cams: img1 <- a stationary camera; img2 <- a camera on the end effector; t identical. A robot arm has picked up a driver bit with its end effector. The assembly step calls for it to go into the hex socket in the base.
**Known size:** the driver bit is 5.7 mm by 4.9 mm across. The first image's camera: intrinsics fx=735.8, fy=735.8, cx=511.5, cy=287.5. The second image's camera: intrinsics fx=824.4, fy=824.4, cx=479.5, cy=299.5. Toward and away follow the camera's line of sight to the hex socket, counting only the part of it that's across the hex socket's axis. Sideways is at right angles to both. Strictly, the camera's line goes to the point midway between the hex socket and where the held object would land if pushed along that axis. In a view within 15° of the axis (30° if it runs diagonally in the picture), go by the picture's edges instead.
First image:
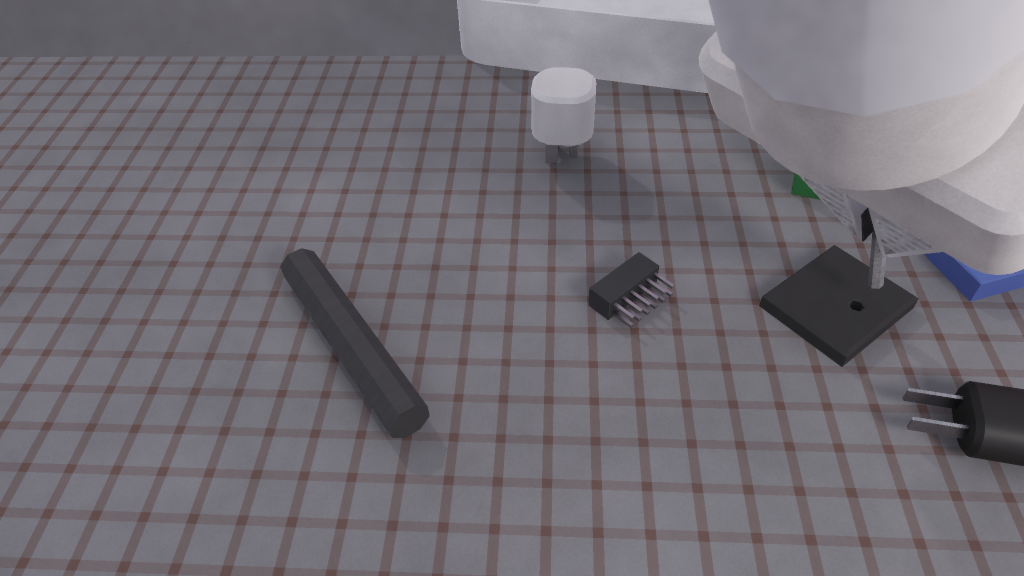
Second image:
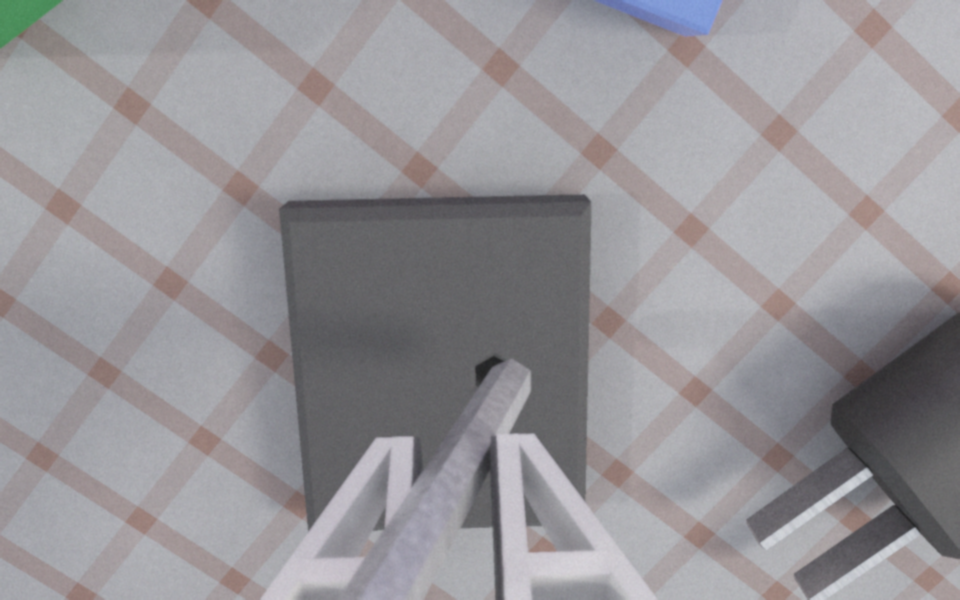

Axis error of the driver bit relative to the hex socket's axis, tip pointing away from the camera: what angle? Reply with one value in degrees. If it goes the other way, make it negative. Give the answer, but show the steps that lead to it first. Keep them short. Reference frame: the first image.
Tip at (875, 285)
10 mm back along its center line: (877, 265)
If it were straight, that would be at (883, 268)
The difference has a component of 1.4 px further from the camera
At about 1.7 px/mm, that's 1.4 / 1.7 = 0.8 mm
Its tail end leans asin(0.8 / 10) = 5° that way, so its tip points nearer to the camera
Final answer: -5
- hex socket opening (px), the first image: (856, 304)
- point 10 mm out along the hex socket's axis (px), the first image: (864, 288)
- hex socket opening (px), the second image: (494, 377)
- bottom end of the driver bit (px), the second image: (512, 378)
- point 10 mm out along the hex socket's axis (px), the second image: (496, 406)
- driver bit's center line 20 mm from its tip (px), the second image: (469, 450)
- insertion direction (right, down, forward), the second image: [-0.02, -0.29, 0.96]
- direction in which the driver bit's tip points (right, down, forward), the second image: [0.26, -0.29, 0.92]
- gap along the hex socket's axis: 10.6 mm
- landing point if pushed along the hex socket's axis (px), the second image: (507, 349)
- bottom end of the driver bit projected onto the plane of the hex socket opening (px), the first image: (867, 302)
